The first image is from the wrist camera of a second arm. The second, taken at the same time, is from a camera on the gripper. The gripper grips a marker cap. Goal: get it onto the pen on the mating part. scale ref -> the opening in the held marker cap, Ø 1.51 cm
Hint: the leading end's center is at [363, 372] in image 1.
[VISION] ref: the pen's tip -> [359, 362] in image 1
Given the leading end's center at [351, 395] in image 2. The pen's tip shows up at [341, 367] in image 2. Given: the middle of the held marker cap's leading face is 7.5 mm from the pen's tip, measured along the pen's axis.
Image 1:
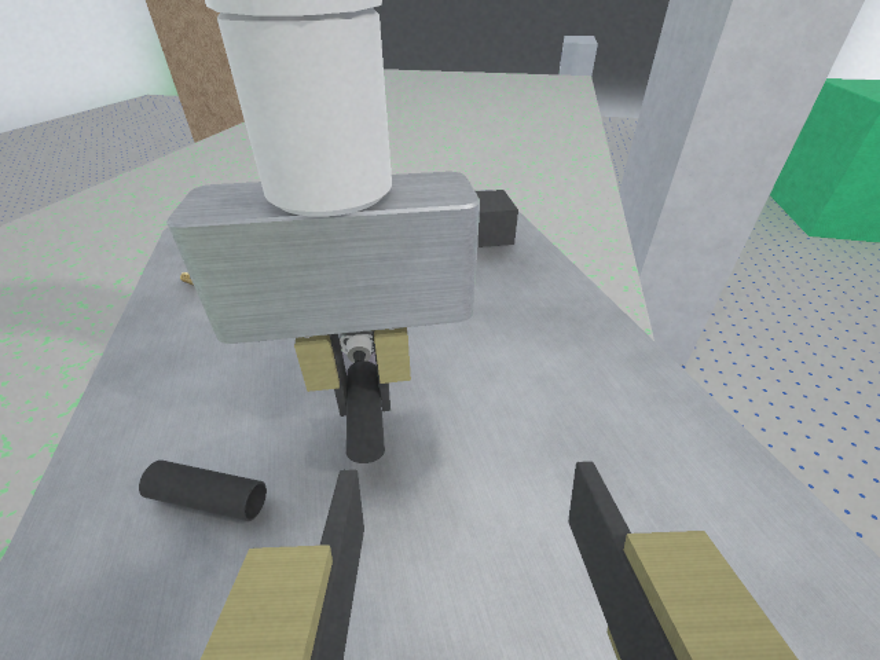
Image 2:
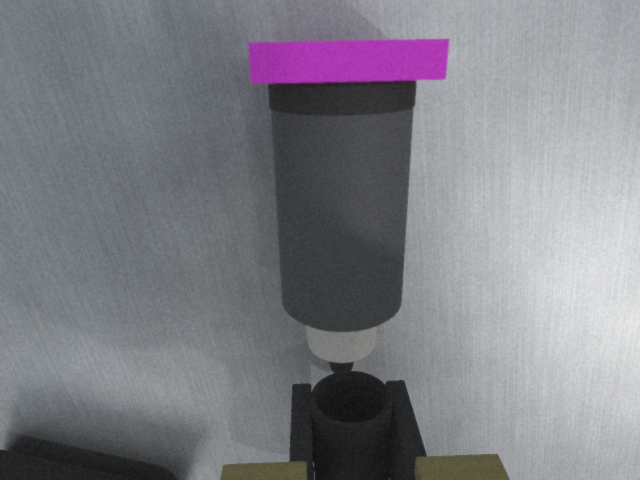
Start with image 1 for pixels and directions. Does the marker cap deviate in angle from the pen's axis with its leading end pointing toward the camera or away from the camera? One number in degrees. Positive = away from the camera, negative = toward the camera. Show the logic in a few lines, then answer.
If it were straight, the marker cap would be seen about 44° from end-on
It's seen about 42° from end-on
Its rear end leans 44 - 42 = 2° toward the camera, so its leading end points away from the camera
Answer: 2

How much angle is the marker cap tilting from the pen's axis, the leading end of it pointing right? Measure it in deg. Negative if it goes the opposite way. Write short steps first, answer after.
Leading end at [363, 372]
50 mm back along its center line: [365, 448]
If it were straight, that would be at [364, 450]
The difference has a component of 1.3 px right
At about 2.29 px/mm, that's 1.3 / 2.29 = 0.6 mm
Its rear end leans asin(0.6 / 50) = 1° that way, so its leading end points left
Answer: -1

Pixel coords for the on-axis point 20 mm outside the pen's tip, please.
[359, 389]

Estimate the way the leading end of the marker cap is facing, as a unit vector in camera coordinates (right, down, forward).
[-0.16, -0.60, 0.79]

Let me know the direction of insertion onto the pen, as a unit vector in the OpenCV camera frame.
[-0.15, -0.62, 0.77]

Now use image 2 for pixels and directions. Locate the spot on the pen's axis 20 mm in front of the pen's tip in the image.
[341, 441]

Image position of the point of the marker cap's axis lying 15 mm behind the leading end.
[351, 450]

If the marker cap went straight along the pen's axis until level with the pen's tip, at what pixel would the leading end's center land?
[351, 366]

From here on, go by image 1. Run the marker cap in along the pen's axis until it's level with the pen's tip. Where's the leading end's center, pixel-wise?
[363, 362]
